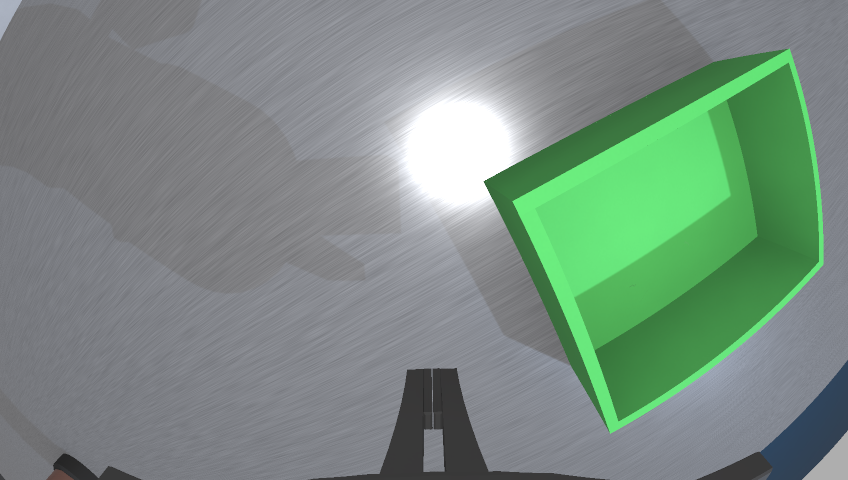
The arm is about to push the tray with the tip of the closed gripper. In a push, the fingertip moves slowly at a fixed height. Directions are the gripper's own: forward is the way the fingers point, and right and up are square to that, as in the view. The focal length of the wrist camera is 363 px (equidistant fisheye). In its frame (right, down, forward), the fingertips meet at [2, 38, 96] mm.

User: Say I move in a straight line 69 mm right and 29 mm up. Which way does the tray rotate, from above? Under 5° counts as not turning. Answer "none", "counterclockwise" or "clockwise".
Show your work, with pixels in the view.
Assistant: The push goes from [432, 376] to [666, 269].
In the view, it goes mostly right.
The center of mass is at [681, 222]. Projected to the push's height, it's at [722, 238].
The push's line passes through the center of mass.
Pushing right, through the center of mass, slides it with almost no turn.
Answer: none
